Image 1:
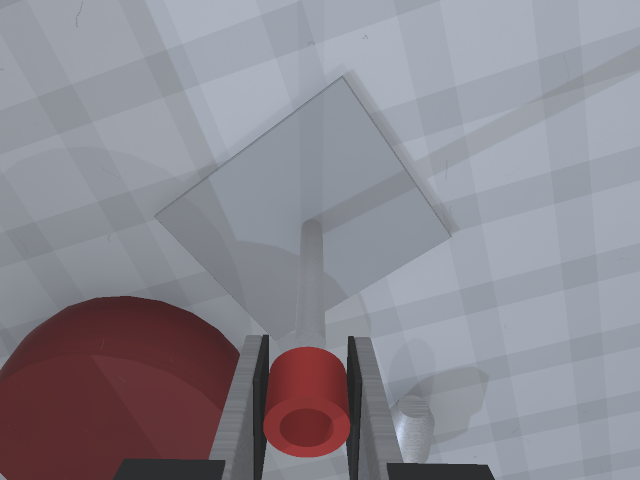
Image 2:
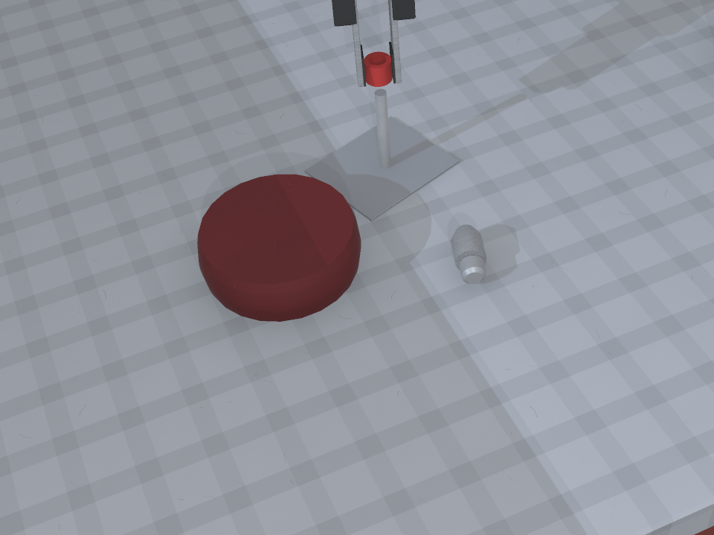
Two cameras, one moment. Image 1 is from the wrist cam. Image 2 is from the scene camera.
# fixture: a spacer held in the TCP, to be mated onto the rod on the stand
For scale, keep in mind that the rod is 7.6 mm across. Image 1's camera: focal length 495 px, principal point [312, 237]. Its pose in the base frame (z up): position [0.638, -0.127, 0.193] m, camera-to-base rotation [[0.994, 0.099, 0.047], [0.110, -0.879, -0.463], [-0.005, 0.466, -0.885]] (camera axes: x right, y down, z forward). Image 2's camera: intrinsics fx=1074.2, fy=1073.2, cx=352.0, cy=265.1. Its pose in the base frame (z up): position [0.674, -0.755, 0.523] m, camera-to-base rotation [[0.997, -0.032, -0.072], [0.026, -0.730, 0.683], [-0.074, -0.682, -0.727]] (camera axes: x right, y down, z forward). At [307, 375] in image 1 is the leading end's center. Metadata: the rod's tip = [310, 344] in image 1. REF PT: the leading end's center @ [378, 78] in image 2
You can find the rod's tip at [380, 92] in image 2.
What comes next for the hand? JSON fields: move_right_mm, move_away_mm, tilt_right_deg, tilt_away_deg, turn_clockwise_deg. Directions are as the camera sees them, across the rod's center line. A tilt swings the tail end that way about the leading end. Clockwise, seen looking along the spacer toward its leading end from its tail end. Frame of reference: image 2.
{"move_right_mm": 0.5, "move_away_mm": -0.1, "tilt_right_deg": 0, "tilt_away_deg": 0, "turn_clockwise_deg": 0}
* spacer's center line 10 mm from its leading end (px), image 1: [307, 410]
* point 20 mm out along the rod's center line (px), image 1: [309, 407]
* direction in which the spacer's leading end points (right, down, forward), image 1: [0.00, -0.47, 0.88]
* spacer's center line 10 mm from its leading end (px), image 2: [377, 65]
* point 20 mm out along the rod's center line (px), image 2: [378, 66]
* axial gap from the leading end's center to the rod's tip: 10.8 mm
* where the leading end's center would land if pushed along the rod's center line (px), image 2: [379, 92]
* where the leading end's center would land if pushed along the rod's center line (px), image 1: [308, 344]
